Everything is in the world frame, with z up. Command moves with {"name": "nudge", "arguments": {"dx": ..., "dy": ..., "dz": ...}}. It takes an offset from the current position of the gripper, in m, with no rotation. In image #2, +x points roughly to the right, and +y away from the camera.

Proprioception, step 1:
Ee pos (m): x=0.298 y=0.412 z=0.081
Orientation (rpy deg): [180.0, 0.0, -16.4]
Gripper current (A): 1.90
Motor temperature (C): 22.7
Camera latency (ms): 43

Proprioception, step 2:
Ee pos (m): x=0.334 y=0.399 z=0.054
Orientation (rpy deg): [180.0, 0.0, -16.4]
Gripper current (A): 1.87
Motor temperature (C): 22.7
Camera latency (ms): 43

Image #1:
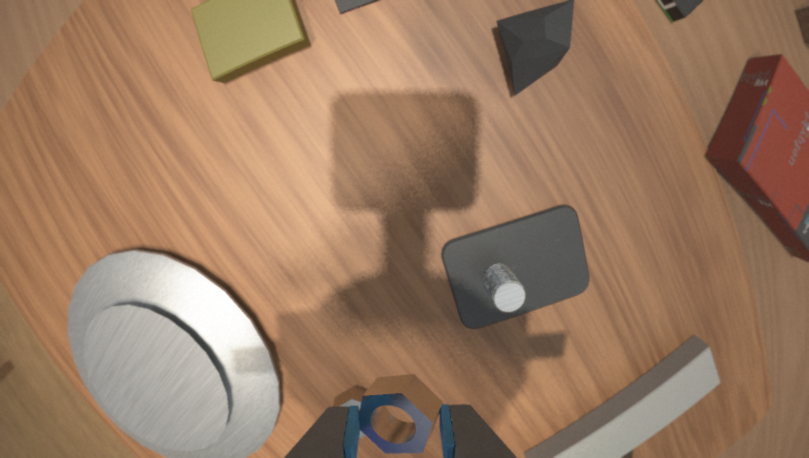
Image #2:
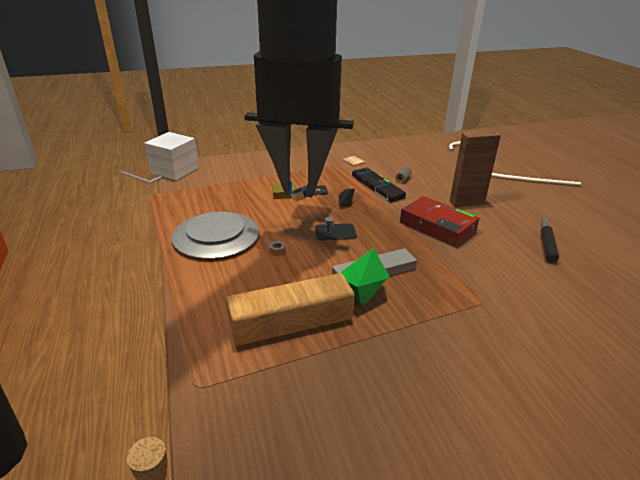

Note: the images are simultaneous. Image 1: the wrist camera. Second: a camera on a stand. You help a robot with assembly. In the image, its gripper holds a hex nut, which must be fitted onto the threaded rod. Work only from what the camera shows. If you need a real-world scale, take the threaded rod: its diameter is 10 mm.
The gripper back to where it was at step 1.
{"name": "nudge", "arguments": {"dx": -0.036, "dy": 0.013, "dz": 0.027}}
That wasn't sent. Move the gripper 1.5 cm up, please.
{"name": "nudge", "arguments": {"dx": 0.000, "dy": 0.000, "dz": 0.015}}
